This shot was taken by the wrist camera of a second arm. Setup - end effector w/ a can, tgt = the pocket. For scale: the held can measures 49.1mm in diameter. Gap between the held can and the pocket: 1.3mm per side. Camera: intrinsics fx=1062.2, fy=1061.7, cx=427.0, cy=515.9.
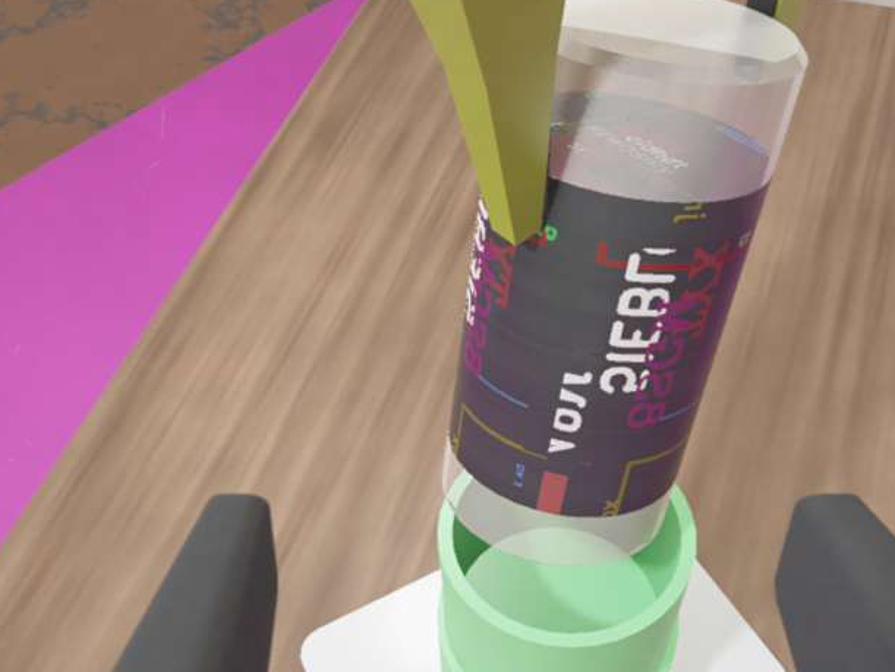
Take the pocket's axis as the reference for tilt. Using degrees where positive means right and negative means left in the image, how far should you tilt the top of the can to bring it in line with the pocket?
-6°
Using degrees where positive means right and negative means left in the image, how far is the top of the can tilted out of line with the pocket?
6°
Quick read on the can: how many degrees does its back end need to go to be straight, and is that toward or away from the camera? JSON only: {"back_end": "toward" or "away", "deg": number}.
{"back_end": "toward", "deg": 18}
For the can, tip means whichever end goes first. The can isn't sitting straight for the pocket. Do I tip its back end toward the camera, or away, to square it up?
Toward
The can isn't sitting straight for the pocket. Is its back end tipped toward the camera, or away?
Away
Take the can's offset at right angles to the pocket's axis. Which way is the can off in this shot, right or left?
It's off to the left.
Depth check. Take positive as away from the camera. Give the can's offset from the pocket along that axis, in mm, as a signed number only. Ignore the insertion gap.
+2.9
